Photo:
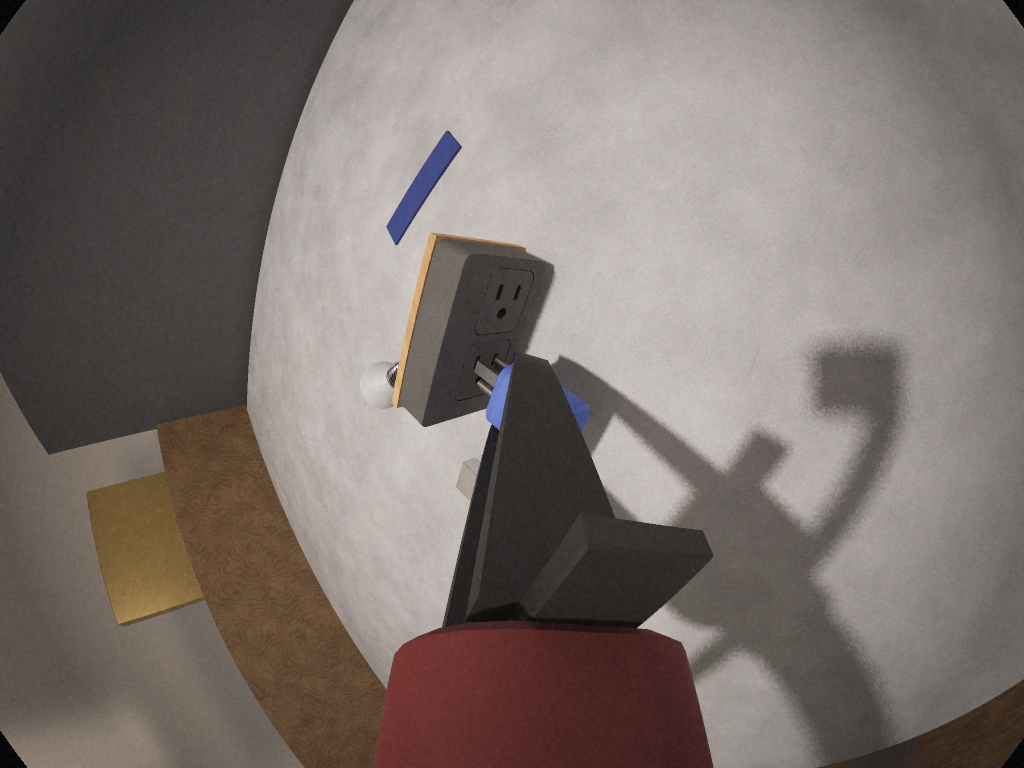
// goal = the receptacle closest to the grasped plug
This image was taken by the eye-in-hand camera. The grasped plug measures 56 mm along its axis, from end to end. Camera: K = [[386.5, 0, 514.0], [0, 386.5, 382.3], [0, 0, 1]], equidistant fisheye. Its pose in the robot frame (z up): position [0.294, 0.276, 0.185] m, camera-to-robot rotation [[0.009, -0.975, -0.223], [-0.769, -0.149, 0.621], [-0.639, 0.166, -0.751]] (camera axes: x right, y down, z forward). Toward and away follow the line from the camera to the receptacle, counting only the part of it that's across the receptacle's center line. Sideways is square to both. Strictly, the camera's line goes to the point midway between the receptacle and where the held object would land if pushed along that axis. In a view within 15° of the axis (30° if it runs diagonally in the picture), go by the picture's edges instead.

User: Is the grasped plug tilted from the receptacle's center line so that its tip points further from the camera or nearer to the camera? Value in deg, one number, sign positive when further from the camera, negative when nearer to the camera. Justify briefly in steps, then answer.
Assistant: If it were straight, the grasped plug would be seen about 57° from end-on
It's seen about 57° from end-on
Its back end leans 57 - 57 = 0°
Answer: 0
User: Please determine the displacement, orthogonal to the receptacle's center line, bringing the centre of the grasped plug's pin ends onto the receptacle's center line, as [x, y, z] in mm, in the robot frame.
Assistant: [0.0, 0.0, -2.1]
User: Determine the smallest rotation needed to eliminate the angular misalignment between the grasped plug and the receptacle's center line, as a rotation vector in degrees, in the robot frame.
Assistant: [0, 0, 0]
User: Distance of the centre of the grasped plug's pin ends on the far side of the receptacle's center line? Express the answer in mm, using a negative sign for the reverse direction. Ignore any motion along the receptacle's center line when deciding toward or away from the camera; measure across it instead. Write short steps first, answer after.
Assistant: Tip at (482,372), receptacle at (483,369)
Gap along the axis ≈ 2.0 mm
Pushed straight in, it lands at (480,370)
Its miss has a component of 2.0 px nearer to the camera
Scale that way ≈ 1.1 px/mm
Offset = 2.0 / 1.1 = 1.8 mm
Answer: -1.8
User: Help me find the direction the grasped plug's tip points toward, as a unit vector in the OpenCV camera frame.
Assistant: [-0.70, -0.52, 0.48]
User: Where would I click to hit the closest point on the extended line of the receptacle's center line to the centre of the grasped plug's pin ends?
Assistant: (485,371)
